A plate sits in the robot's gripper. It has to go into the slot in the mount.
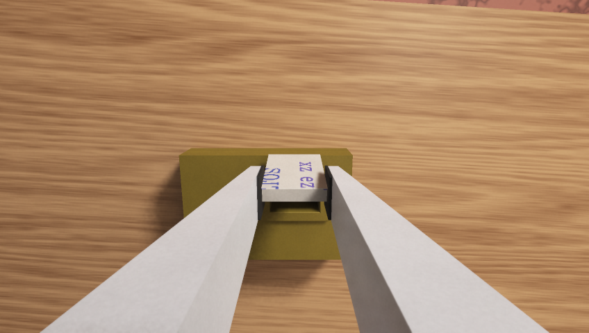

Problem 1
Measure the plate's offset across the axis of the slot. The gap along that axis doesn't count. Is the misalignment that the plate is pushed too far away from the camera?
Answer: No
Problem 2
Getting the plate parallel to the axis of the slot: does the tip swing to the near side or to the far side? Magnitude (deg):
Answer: 8 degrees to the far side
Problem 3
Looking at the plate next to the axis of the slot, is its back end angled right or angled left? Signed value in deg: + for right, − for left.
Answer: 0
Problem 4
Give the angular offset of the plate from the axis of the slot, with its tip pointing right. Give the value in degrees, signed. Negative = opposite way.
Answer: 0
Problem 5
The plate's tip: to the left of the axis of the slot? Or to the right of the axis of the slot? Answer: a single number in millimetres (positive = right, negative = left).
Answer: 0
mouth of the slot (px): (294, 206)
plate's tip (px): (294, 159)
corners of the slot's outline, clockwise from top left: (269, 201), (319, 201), (319, 212), (269, 212)
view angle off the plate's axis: 20 degrees
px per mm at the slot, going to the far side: 1.8
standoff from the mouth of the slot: 2 mm
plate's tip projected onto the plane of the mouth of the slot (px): (294, 158)
